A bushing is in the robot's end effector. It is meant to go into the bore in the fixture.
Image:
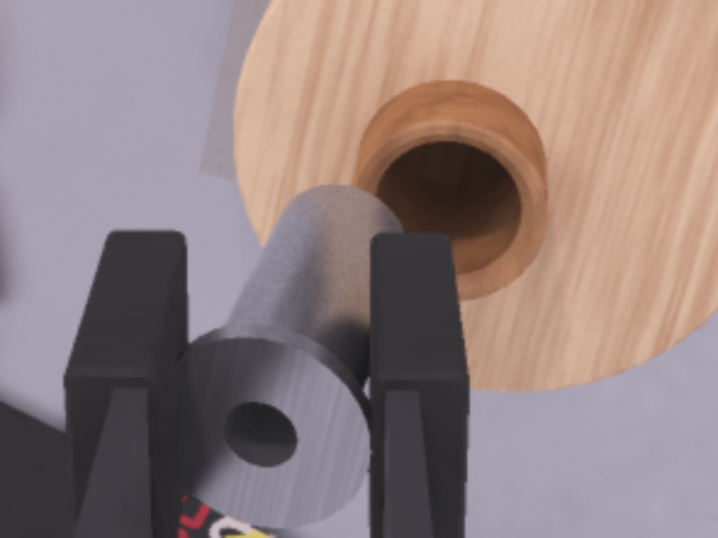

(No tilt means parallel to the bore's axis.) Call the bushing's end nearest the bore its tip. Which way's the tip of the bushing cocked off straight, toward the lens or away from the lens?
Toward
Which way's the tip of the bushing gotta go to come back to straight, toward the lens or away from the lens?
Away
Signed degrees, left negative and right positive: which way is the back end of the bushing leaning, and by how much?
-6°
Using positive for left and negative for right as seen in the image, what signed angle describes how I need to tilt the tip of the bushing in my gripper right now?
6°
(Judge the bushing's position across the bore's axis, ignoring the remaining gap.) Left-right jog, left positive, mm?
-10 mm
